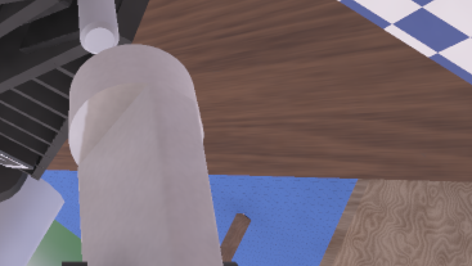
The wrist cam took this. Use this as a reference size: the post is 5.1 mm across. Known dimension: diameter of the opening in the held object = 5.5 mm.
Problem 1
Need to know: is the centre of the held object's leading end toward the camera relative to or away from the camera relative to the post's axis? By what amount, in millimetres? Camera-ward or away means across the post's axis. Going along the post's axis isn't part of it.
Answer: 0 mm
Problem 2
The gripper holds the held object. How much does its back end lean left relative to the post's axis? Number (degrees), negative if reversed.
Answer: 1
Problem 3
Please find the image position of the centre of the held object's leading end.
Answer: [131, 96]
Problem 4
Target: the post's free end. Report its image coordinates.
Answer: [99, 40]
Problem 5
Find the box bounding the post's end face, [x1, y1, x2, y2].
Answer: [85, 27, 114, 52]
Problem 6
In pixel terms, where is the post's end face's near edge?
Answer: [98, 27]
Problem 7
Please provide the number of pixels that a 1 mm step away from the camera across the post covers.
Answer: 6.5
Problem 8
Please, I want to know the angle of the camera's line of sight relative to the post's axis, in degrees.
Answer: 32°
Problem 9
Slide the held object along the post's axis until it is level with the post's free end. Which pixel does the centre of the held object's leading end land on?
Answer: [123, 37]
